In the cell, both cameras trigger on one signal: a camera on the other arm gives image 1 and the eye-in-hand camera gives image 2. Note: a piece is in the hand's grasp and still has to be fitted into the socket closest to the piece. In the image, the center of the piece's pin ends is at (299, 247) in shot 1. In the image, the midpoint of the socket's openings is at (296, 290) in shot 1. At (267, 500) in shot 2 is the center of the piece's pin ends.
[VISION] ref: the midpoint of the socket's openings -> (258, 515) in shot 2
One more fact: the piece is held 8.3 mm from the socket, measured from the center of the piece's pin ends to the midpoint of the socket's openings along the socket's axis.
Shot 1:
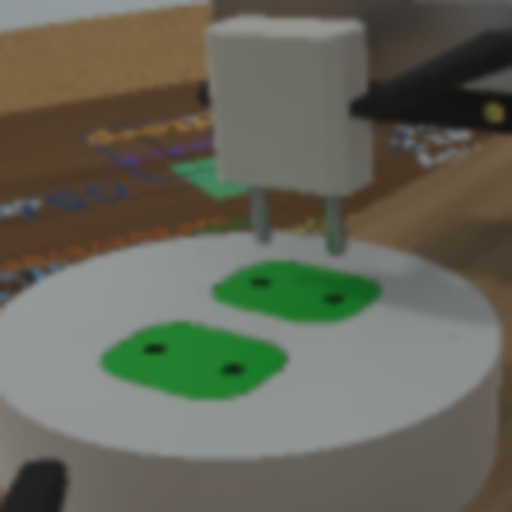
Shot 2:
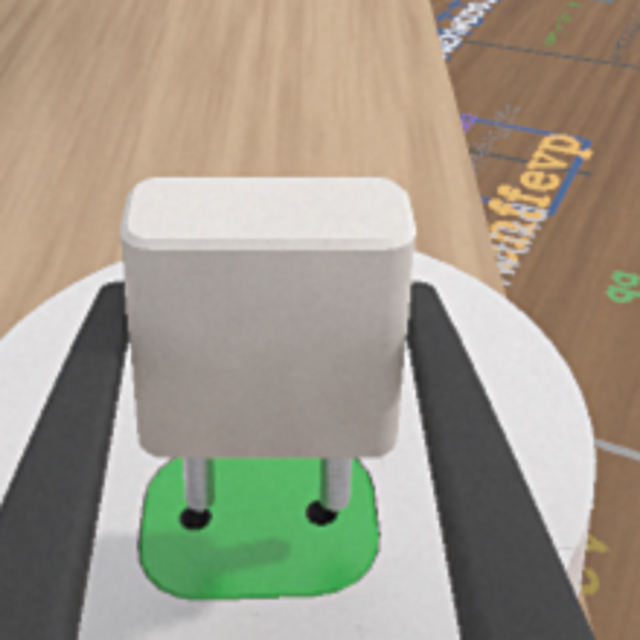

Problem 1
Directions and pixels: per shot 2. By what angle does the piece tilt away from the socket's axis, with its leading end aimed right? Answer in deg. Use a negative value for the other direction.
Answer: -3
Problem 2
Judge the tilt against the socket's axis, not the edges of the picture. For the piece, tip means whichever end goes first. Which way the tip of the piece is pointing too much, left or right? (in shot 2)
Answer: It points too much to the left.
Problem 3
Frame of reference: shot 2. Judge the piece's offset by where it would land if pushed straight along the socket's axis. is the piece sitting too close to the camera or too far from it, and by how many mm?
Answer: too close to the camera, 4.7 mm
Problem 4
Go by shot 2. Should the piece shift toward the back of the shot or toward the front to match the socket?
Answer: Toward the back
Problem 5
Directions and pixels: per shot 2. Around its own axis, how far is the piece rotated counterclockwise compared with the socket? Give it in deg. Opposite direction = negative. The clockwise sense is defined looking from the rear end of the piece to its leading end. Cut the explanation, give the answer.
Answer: 0
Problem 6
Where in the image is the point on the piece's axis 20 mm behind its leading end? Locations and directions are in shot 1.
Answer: (293, 160)
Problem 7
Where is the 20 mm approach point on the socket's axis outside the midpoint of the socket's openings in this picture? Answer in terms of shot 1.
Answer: (294, 204)
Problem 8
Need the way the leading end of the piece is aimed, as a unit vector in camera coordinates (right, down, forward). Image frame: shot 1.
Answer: [0.06, 0.93, 0.36]
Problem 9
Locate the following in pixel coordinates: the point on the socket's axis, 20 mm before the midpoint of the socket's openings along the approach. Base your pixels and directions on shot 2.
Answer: (249, 416)
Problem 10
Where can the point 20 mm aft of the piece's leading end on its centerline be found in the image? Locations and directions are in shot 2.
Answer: (267, 395)
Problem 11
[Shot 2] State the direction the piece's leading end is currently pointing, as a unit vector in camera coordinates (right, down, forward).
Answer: [0.00, 0.87, 0.49]
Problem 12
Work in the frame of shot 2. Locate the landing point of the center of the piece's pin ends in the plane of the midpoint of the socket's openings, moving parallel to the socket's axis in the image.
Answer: (270, 539)
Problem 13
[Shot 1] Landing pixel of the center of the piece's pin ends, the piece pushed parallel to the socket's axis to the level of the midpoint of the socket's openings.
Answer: (300, 281)
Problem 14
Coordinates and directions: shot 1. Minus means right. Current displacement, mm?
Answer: -0.9 mm
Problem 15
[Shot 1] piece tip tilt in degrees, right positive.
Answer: 3
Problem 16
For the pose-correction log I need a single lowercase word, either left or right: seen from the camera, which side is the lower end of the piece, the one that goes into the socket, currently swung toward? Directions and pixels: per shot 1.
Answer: right
